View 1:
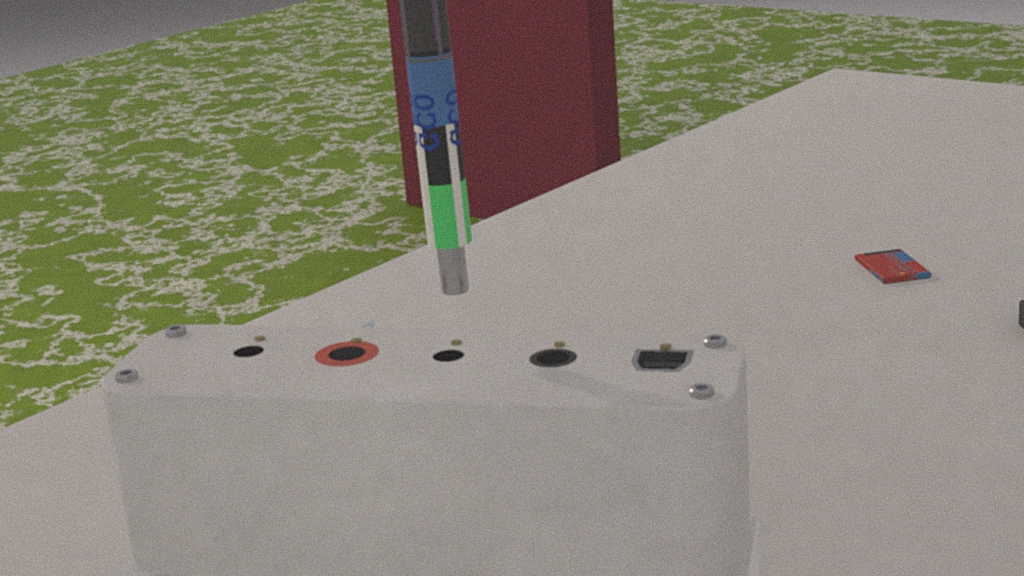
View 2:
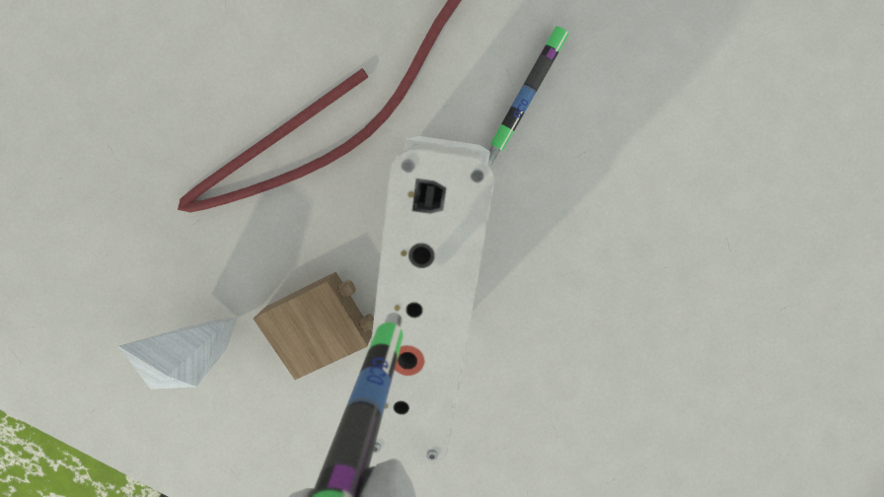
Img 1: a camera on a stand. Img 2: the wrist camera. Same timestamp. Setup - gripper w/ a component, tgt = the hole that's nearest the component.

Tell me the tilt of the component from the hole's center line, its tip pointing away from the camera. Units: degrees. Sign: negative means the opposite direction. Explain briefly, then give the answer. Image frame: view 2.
Tip at (394, 319)
50 mm back along its center line: (354, 443)
If it were straight, that would be at (356, 438)
The difference has a component of 5.2 px away from the camera
At about 4.42 px/mm, that's 5.2 / 4.42 = 1.2 mm
Its back end leans asin(1.2 / 50) = 1° that way, so its tip points towards the camera
Answer: -1
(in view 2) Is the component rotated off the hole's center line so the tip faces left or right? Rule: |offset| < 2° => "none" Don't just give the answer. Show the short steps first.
Tip at (394, 319)
50 mm back along its center line: (354, 443)
If it were straight, that would be at (356, 438)
The difference has a component of 1.3 px left
At about 5.33 px/mm, that's 1.3 / 5.33 = 0.2 mm
Its back end leans asin(0.2 / 50) = 0° that way
Answer: none
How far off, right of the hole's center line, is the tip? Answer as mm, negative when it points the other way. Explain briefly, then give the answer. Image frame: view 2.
Tip at (394, 319), hole at (414, 310)
Gap along the axis ≈ 10.3 mm
Pushed straight in, it lands at (398, 305)
Its miss has a component of 16.3 px left
Scale that way ≈ 3.05 px/mm
Offset = 16.3 / 3.05 = 5.3 mm
Answer: -5.3
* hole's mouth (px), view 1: (448, 355)
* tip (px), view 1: (455, 290)
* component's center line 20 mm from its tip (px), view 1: (443, 182)
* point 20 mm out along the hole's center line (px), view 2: (407, 340)
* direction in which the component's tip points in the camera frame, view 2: [0.03, -0.28, 0.96]
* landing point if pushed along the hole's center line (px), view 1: (460, 344)
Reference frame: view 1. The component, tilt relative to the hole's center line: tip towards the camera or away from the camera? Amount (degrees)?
1° towards
